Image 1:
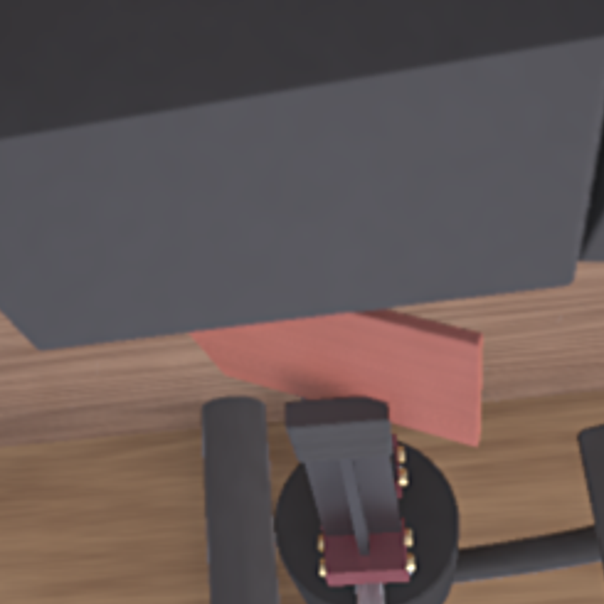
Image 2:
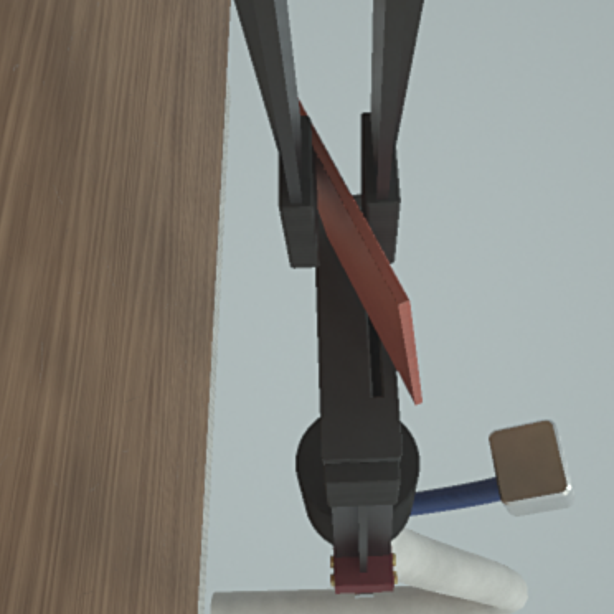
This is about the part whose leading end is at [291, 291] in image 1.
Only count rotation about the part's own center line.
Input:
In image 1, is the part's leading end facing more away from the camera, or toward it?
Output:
toward

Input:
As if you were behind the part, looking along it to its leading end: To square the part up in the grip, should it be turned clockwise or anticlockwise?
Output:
clockwise

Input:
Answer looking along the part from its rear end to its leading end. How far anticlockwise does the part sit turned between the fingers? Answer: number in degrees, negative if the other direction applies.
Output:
22

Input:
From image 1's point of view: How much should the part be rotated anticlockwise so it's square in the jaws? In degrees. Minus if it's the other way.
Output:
22

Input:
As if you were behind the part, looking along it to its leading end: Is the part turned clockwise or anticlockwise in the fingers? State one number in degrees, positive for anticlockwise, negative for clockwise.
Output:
22
